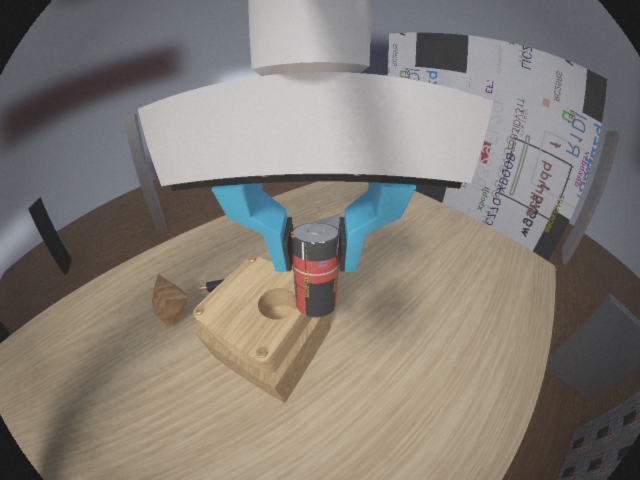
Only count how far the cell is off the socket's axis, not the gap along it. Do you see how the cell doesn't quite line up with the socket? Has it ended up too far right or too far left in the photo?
It's ended up too far right.
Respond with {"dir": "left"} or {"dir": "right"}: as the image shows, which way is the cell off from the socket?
{"dir": "right"}
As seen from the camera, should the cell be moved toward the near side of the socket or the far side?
far
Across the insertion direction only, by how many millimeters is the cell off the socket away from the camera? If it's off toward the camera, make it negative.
-7.8 mm
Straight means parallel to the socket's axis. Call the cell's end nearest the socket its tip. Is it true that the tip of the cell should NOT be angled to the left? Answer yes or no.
yes
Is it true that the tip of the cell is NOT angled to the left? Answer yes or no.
no
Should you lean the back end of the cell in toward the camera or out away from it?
toward
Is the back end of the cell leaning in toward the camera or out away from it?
away
